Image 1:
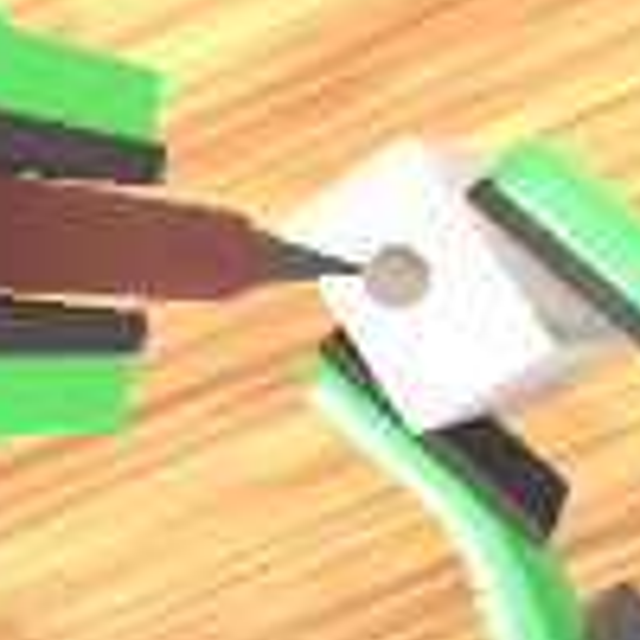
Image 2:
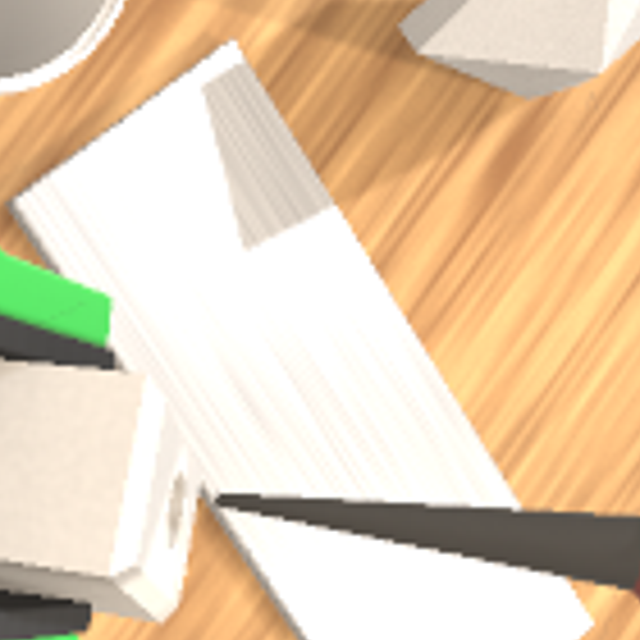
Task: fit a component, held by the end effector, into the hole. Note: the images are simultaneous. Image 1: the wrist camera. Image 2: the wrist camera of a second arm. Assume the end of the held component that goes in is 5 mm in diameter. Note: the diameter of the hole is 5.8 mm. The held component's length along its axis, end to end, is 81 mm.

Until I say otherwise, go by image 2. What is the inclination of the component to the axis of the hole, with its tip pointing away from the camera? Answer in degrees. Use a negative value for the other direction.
-3
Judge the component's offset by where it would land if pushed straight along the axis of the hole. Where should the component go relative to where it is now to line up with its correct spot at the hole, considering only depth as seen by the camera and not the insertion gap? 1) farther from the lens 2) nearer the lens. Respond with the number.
2
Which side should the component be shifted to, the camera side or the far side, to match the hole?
The camera side, 2.1 mm.
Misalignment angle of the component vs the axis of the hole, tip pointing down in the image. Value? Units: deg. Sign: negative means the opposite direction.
0
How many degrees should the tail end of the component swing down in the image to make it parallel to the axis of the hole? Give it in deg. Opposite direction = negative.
0
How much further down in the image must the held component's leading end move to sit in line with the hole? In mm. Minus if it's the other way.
1.3
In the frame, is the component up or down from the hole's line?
It's up from the line in the frame.
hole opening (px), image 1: (396, 276)
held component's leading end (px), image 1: (358, 269)
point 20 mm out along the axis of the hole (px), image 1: (316, 277)
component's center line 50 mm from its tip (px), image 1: (67, 240)
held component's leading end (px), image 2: (216, 499)
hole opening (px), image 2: (175, 511)
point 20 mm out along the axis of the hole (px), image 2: (477, 552)
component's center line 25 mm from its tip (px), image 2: (599, 548)
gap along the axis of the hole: 2.4 mm
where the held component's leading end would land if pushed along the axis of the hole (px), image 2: (183, 494)
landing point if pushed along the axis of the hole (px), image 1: (367, 269)
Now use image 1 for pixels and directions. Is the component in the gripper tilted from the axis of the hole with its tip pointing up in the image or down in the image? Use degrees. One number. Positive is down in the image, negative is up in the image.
2
